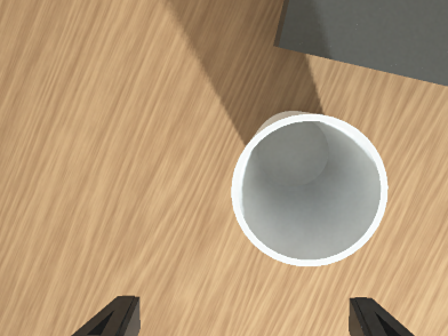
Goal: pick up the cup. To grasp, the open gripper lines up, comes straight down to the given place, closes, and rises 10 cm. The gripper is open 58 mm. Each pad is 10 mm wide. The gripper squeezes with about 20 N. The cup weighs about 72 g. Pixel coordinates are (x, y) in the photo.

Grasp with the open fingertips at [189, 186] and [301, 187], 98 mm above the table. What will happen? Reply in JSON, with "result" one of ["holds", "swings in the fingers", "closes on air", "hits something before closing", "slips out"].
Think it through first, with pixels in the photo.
Way in: clear.
Between the pads: nothing. They close 2 mm short of it.
Answer: {"result": "closes on air"}
